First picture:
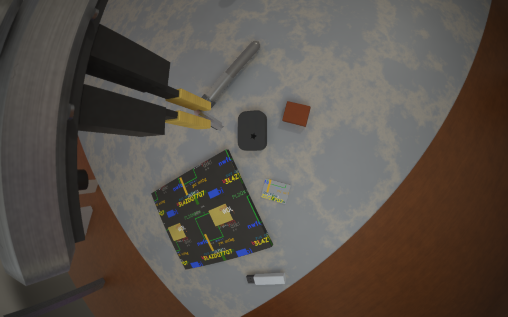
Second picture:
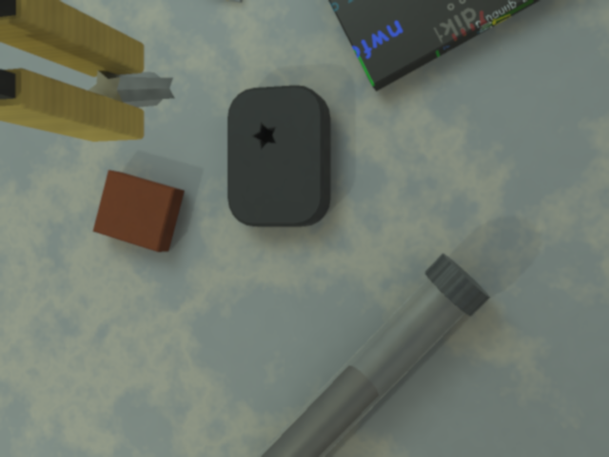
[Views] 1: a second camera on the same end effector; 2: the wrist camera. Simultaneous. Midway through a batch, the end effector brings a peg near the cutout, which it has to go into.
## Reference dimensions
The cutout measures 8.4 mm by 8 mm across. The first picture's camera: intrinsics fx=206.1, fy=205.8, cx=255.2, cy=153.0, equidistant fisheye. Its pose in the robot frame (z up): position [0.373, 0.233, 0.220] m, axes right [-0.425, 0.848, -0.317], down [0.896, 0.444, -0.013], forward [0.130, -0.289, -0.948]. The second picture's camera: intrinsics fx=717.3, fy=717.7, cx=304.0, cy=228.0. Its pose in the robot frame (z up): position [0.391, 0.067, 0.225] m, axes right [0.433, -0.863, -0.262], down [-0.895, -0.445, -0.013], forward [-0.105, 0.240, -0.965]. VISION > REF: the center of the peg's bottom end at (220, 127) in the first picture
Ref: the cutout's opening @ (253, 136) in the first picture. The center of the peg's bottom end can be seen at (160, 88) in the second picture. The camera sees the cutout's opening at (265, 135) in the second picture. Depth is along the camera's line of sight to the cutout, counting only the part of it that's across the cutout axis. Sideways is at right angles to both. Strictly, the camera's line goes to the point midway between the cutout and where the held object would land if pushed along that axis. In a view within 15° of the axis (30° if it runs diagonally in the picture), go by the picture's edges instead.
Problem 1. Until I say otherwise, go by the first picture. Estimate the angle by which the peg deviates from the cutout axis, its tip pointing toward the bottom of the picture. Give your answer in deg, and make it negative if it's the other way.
+10
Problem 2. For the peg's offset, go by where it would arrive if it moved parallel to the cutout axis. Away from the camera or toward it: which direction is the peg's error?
Away from the camera.
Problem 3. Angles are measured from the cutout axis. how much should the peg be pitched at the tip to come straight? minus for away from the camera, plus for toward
-9°
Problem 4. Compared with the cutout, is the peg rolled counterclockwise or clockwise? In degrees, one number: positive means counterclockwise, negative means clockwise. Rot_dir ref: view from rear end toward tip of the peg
0
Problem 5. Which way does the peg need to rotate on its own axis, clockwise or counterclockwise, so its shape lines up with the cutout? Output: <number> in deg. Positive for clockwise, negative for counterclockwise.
0
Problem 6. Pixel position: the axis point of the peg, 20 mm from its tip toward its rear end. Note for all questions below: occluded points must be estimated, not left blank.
(205, 118)
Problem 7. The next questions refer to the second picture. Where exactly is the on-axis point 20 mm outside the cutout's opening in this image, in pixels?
(245, 126)
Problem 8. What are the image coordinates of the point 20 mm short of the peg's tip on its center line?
(127, 89)
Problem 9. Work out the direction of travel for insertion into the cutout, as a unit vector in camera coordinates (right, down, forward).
[0.26, 0.01, 0.97]
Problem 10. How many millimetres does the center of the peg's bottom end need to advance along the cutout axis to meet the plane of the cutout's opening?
80.8 mm
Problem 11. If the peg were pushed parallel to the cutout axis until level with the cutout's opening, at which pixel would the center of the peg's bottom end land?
(267, 136)
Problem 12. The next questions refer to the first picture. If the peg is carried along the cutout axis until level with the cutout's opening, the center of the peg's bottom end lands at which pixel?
(252, 136)
